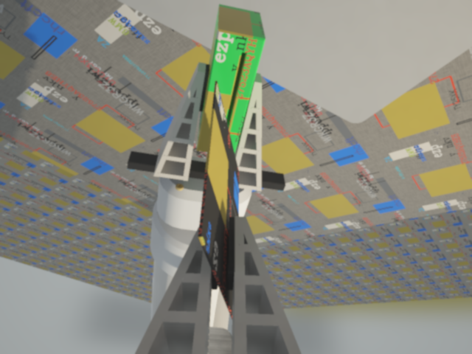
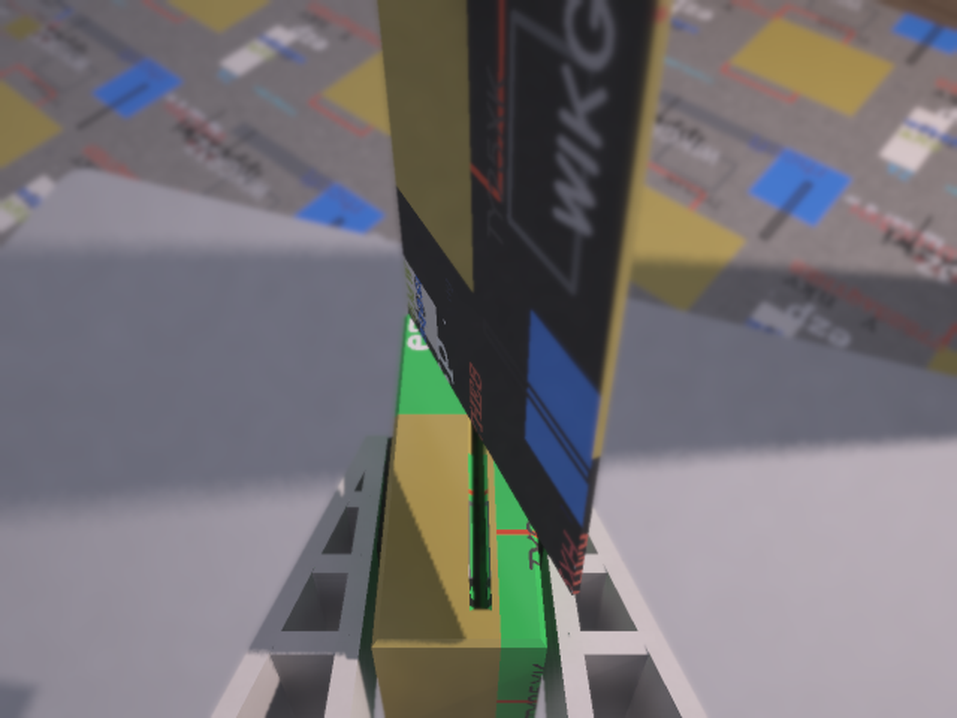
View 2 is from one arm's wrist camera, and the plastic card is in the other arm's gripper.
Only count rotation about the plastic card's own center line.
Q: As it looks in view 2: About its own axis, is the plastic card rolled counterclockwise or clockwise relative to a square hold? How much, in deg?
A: 13° counterclockwise

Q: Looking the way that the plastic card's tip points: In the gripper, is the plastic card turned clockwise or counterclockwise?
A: counterclockwise
